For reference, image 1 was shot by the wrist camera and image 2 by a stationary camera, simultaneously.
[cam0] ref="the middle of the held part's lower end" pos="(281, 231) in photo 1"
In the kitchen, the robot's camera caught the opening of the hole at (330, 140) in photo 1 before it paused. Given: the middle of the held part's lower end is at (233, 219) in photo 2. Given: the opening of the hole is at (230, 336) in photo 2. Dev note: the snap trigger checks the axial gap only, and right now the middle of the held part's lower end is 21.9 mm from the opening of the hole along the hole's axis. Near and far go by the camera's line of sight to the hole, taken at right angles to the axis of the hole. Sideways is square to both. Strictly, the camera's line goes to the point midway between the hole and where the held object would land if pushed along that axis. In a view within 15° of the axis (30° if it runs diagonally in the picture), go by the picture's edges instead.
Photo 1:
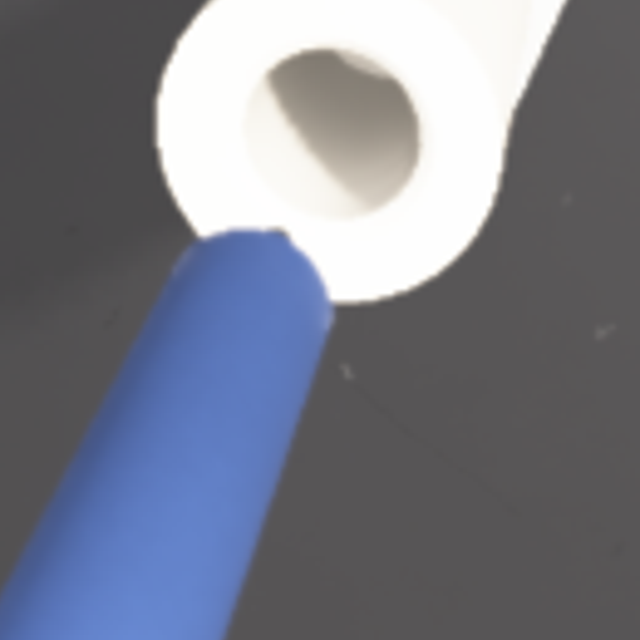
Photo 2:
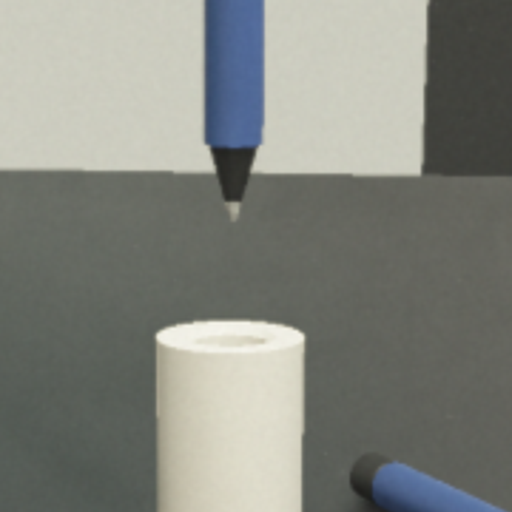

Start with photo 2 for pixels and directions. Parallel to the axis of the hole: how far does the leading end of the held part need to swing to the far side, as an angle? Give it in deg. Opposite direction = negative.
0
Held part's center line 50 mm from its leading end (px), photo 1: (139, 559)
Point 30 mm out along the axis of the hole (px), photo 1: (272, 276)
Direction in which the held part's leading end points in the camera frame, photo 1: [0.01, -0.49, 0.87]
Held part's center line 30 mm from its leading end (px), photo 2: (234, 52)
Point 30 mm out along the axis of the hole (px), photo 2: (231, 175)
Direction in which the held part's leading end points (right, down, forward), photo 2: [0.00, 0.93, 0.37]
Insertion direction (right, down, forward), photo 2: [0.00, 0.93, 0.37]
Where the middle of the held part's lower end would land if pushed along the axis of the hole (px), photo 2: (232, 336)
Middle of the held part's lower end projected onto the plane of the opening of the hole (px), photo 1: (322, 136)
